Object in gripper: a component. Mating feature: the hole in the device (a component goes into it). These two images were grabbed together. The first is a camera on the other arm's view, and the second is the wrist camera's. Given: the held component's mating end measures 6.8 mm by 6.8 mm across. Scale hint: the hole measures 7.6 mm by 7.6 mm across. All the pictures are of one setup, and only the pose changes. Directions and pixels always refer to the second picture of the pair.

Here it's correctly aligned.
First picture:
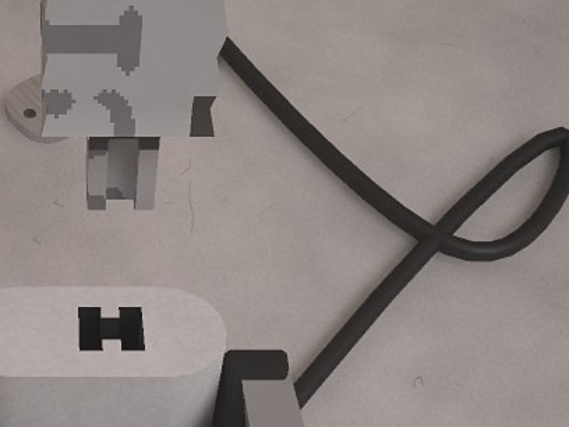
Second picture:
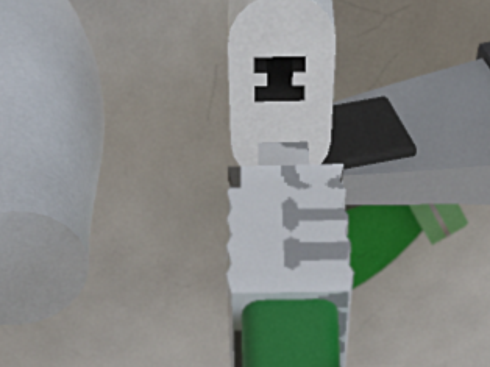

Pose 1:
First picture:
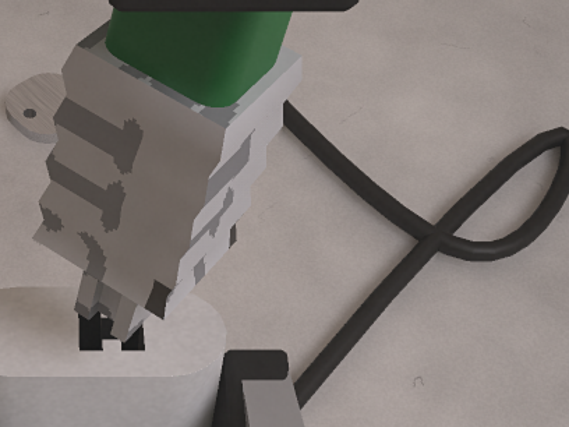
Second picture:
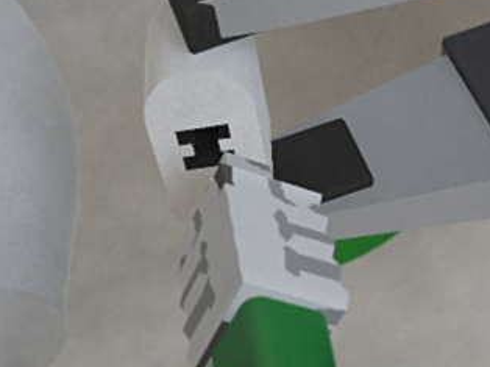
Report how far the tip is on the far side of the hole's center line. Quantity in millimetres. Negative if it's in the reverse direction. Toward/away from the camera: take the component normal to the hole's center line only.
-1
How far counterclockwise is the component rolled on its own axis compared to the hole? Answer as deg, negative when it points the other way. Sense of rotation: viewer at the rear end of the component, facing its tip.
-35
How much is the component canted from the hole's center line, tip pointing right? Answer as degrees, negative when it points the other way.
-6
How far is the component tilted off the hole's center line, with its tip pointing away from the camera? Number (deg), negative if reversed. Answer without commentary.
9
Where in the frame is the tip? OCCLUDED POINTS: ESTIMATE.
(236, 176)
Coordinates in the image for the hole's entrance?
(206, 147)
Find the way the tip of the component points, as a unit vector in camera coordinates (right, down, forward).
[-0.11, -0.75, 0.65]
